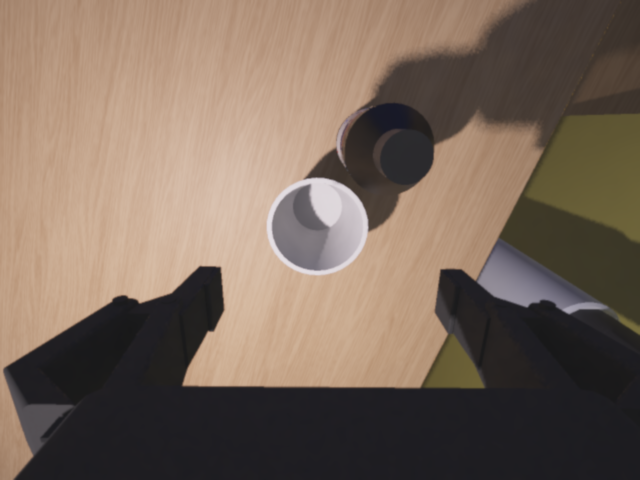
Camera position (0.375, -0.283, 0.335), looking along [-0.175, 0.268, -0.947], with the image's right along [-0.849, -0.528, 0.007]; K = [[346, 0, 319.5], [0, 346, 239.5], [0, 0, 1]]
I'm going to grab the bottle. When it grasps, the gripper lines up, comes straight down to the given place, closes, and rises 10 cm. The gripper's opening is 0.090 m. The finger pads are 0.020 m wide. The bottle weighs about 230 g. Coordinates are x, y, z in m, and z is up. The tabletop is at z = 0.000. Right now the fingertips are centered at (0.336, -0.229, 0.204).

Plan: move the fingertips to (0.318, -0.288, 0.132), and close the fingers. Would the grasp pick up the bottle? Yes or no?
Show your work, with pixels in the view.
Open fingertips: (328, 168) and (482, 170)
Their height above the table: 0.132 m
Way in: clear.
The fingers overlap it by 0.021 m from their tips.
Width at the pads: 0.028 m
Once gripped, the pads press on it head-on.
Weight: about 230 g
Center of mass: (378, 146), 0.007 m horizontally from the middle of where it's gripped
The pads can hold that.
Answer: Yes
